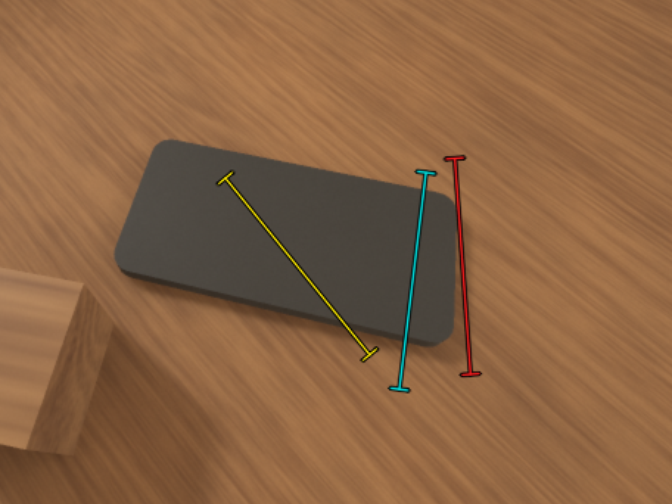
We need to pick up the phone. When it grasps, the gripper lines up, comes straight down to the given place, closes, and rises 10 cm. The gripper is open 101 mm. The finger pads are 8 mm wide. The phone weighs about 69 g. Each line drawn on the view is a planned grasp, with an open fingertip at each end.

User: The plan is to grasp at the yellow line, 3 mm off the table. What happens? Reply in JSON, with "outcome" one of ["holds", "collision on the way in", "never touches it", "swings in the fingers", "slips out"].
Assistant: {"outcome": "collision on the way in"}
